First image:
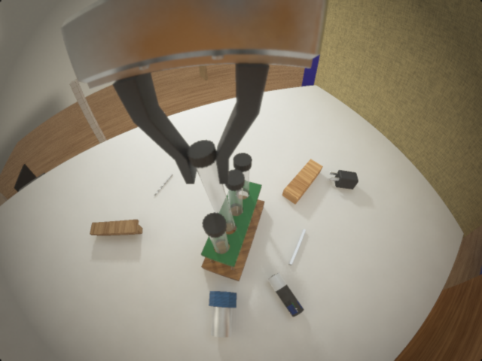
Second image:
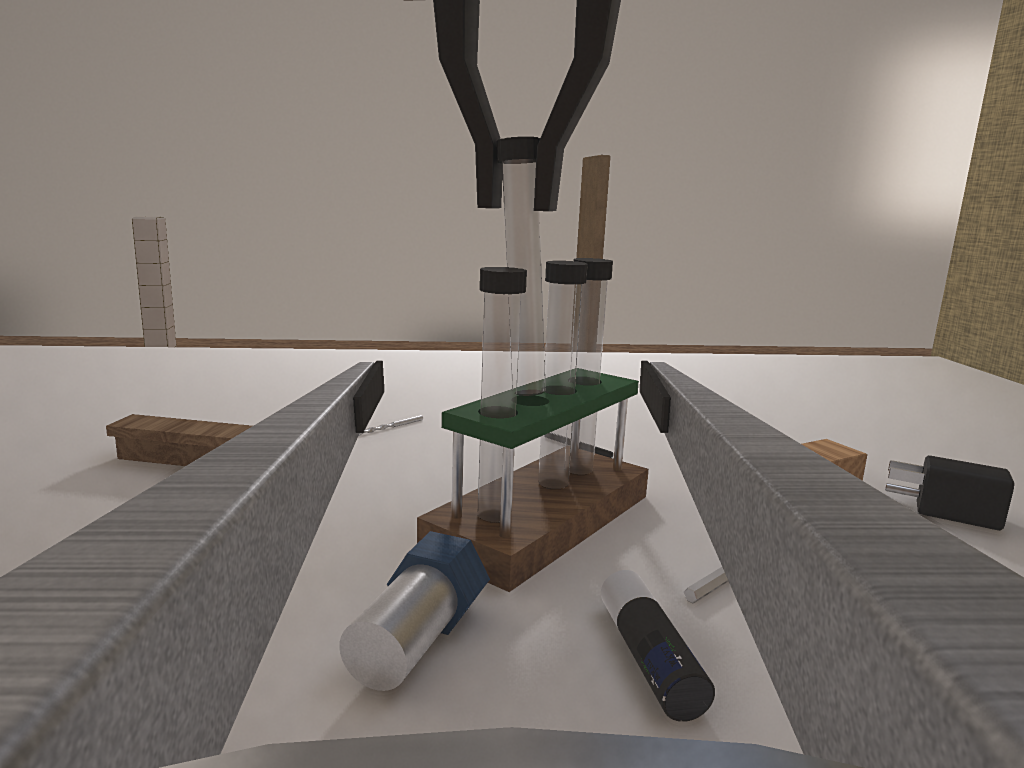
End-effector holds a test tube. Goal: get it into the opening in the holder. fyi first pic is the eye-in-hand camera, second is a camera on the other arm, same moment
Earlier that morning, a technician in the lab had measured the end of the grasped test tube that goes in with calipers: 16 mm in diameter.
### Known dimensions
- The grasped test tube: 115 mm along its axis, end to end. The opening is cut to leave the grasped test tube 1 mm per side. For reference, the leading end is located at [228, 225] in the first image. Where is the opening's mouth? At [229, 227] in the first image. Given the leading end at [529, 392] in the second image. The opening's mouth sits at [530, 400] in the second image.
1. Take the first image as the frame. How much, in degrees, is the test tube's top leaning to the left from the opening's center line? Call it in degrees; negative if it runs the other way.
+6
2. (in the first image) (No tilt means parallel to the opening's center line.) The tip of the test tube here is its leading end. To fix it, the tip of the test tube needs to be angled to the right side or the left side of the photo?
It needs to be angled to the left side.
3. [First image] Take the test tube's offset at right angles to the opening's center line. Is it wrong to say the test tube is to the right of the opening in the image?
Yes
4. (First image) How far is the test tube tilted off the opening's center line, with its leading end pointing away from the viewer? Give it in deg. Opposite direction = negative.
-4
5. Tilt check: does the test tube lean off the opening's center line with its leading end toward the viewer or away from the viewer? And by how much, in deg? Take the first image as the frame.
toward, 4°
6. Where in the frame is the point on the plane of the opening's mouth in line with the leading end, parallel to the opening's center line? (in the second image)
[528, 400]
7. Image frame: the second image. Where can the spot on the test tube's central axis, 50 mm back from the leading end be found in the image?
[524, 286]
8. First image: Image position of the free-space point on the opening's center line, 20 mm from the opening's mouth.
[228, 219]
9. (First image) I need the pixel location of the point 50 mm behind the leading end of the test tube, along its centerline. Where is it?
[219, 201]
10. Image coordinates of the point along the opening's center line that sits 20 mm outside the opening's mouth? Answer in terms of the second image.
[532, 359]
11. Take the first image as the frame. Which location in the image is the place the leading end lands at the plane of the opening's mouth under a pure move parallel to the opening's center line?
[228, 227]
